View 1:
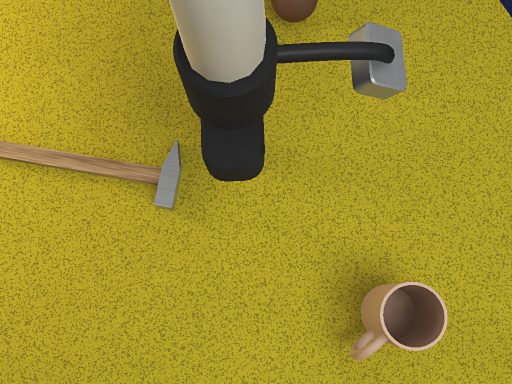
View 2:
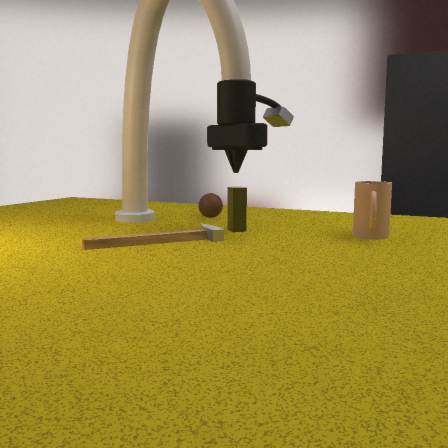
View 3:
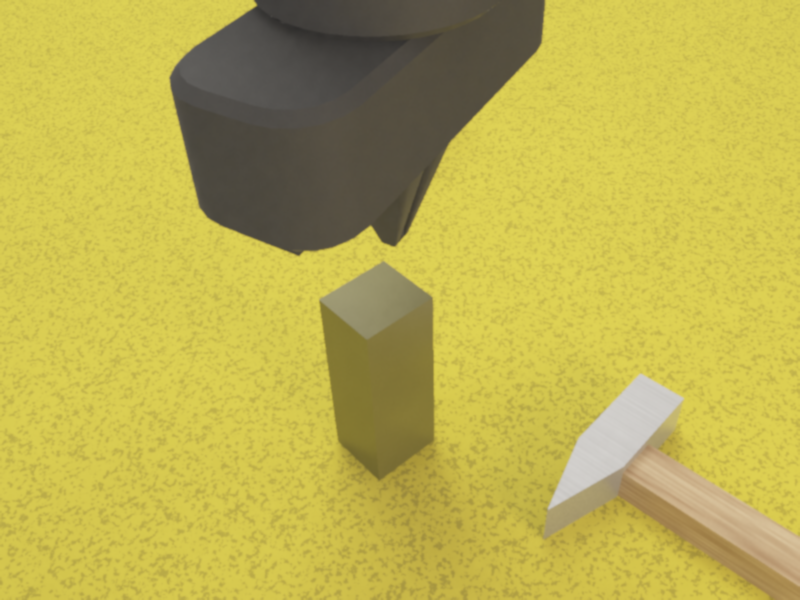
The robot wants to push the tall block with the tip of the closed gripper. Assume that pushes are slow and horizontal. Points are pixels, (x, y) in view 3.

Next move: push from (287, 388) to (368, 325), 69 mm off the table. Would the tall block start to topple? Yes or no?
Yes
